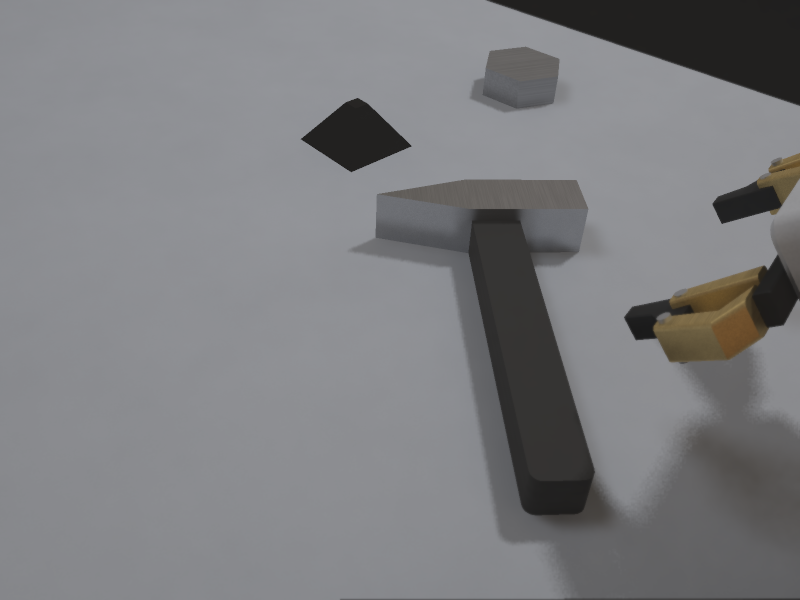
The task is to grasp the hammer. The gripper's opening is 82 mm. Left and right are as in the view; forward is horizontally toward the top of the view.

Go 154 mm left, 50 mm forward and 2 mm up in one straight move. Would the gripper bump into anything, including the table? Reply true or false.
false
